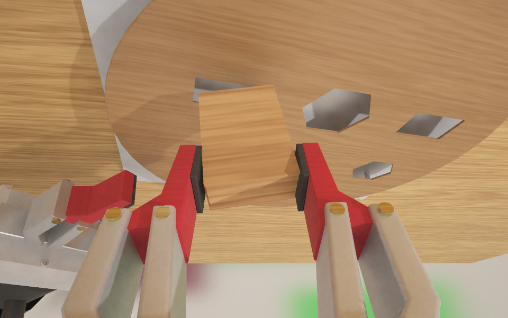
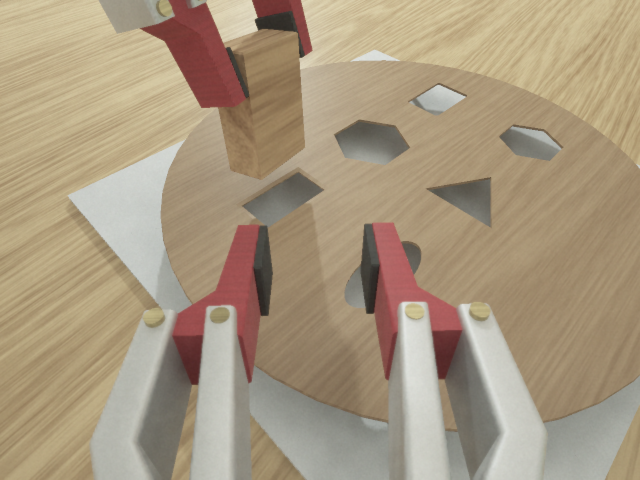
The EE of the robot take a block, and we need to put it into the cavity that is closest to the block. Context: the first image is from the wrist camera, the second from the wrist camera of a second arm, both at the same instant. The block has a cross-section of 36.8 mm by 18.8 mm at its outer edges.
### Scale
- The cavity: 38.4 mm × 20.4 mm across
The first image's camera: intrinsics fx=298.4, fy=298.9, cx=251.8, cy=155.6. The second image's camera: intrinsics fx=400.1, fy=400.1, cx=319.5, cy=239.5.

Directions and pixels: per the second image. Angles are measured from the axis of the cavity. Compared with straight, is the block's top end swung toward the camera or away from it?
The top end is swung away from the camera.
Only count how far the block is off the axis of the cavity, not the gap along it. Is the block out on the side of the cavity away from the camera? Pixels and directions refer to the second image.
Yes
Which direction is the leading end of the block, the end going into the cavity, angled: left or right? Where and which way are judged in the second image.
right
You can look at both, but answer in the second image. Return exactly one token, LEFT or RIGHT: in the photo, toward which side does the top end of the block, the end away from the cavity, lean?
LEFT
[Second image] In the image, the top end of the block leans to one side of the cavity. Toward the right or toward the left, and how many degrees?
Toward the left, 1.8°
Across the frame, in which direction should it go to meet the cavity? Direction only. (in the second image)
right
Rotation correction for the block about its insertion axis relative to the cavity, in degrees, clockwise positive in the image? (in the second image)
+14.2
